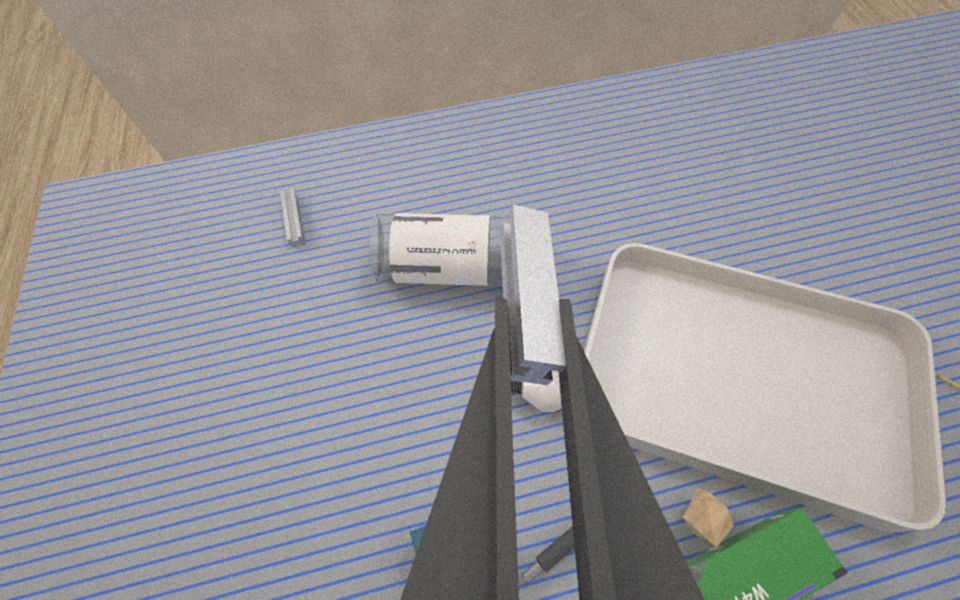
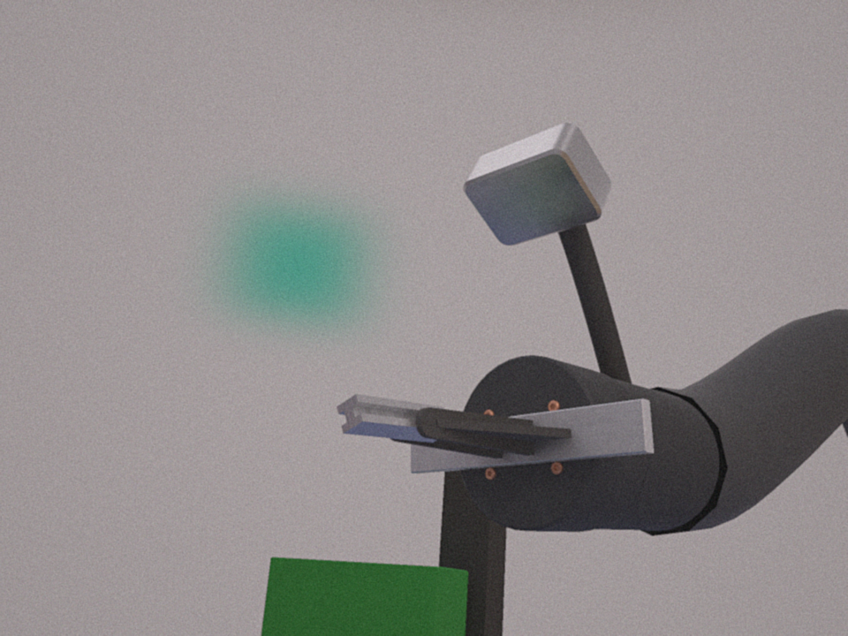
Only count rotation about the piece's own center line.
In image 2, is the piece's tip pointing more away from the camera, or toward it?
toward
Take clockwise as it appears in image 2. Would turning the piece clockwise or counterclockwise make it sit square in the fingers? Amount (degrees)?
clockwise, 19°
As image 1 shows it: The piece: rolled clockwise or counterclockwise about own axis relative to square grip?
clockwise
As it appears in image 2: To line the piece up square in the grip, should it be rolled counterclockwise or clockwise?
clockwise
